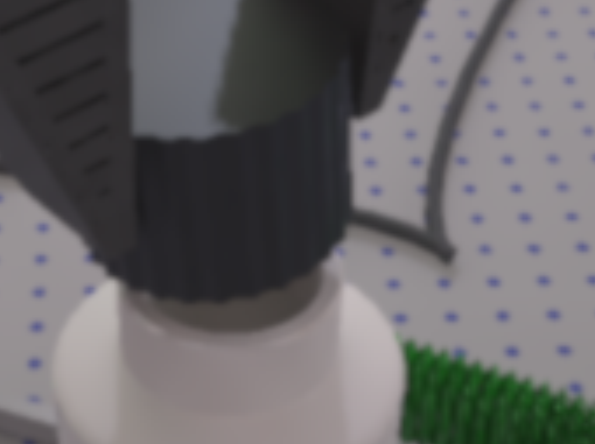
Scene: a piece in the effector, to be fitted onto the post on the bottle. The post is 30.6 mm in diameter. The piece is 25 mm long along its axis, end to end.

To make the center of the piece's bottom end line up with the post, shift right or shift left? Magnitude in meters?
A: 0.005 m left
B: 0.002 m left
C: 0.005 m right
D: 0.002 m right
D

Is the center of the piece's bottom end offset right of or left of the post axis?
left

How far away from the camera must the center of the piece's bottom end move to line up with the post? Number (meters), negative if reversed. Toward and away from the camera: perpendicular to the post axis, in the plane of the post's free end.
-0.003

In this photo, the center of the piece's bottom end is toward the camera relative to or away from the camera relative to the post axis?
away

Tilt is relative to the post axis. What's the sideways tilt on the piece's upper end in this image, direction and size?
Left, 5°

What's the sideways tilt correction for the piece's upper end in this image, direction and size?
Right, 5°
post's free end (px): (230, 270)
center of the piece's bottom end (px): (216, 212)
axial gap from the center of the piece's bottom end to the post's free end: 0.008 m
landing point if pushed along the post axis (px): (215, 257)
